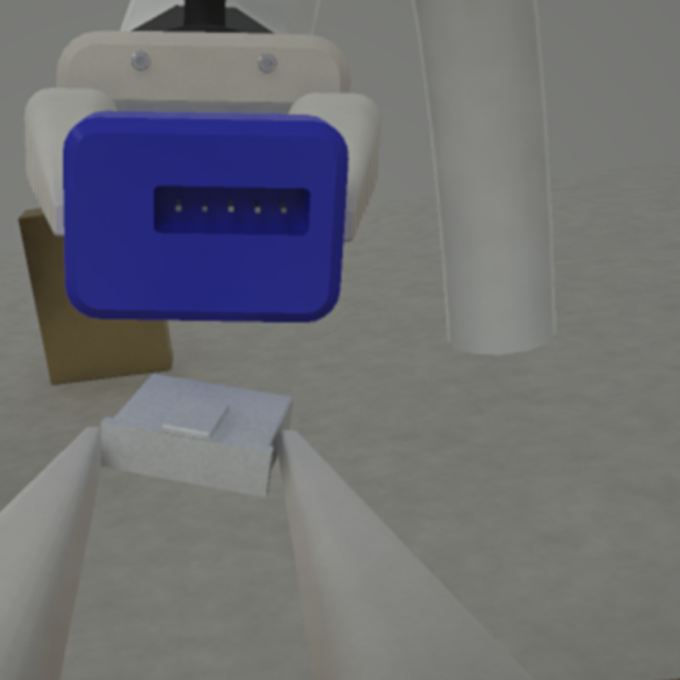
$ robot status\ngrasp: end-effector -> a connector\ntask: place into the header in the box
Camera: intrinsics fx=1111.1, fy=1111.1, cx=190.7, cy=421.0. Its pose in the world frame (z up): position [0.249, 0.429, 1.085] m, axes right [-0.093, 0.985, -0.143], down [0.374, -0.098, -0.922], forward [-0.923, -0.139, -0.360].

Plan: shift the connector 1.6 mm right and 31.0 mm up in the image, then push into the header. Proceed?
No. Swing the connector's back end 14° right and 3° up in the image, pivoting on its leading end. Roll it 4° counterclockwise, as seen from its back end. Then make that move, and push it straight in.
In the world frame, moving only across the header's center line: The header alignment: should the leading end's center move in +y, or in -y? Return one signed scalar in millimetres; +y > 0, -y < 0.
+5.9
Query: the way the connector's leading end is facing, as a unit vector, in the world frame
[-0.99, 0.16, -0.02]
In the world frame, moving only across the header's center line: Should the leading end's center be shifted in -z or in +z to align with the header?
+z
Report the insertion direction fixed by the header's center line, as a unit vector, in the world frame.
[-1.00, -0.09, -0.03]
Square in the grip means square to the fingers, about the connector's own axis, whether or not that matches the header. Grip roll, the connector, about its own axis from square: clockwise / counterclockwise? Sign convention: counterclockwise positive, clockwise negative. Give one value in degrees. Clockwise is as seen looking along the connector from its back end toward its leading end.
-4
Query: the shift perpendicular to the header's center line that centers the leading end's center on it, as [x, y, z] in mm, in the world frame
[-1.5, 5.9, 30.5]
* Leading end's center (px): (220, 403)
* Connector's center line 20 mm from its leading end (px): (188, 450)
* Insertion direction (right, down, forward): [0.01, -0.33, 0.94]
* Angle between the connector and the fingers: 15°
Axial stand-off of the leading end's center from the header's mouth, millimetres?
Can't tell exactly from nearly end-on: probably 0 to 16 mm. A look from the side would help.
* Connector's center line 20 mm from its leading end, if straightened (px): (222, 446)
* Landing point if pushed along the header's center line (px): (219, 397)
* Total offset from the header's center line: 31.1 mm
